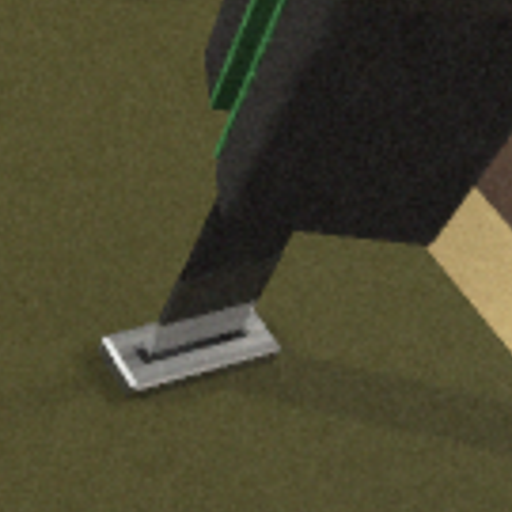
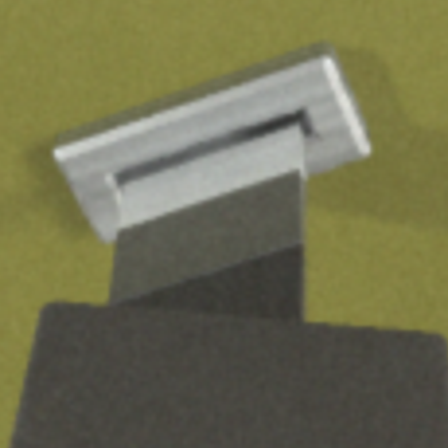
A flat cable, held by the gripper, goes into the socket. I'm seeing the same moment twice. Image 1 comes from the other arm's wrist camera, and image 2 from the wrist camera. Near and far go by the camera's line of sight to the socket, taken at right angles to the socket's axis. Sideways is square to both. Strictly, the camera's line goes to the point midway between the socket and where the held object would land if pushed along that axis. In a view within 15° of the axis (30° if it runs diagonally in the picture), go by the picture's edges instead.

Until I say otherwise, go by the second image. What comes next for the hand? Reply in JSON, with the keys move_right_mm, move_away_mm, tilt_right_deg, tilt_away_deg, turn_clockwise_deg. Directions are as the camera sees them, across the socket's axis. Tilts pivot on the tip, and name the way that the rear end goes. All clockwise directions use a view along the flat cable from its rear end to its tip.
{"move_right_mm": -0.1, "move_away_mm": 0.0, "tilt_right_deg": 0, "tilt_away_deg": 0, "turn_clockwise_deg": 0}

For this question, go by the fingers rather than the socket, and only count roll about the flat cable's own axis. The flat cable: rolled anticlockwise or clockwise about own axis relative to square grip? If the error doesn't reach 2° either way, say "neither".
Anticlockwise

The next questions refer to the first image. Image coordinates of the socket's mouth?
(192, 340)

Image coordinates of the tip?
(194, 338)

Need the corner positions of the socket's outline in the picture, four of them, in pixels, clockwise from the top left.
(136, 348), (238, 320), (247, 333), (145, 361)

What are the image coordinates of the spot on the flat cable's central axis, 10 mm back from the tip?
(230, 265)

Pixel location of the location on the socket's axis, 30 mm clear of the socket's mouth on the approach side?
(317, 93)

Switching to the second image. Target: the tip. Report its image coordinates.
(212, 160)

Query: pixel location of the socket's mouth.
(211, 157)

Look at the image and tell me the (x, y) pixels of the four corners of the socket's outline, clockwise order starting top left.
(111, 177), (302, 112), (313, 137), (123, 201)

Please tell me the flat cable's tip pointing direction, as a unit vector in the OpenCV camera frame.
[0.01, -0.57, 0.82]

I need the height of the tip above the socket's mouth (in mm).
0.3

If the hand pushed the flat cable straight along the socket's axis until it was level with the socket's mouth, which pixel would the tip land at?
(213, 157)

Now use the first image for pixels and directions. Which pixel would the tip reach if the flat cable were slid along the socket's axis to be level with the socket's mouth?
(193, 340)
